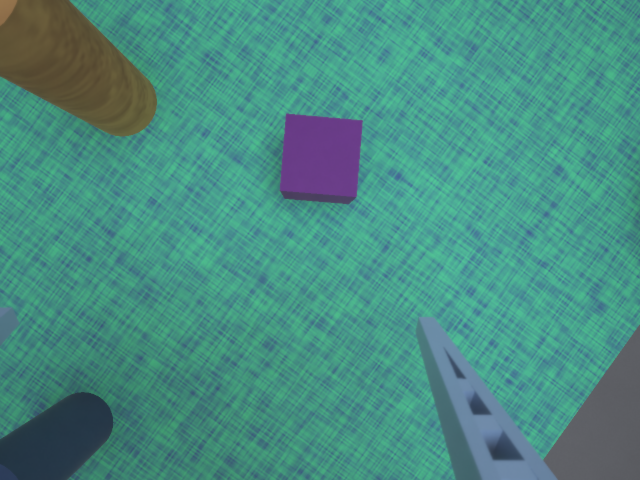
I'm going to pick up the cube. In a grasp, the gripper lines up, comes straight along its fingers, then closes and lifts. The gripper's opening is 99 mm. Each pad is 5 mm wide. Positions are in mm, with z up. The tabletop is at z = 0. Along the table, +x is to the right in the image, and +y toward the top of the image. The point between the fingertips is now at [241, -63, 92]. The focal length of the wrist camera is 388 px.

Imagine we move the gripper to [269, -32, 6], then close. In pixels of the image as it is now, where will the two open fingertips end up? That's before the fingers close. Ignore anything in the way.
[215, 213] and [425, 219]

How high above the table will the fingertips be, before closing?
6 mm

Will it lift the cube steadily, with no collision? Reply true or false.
false
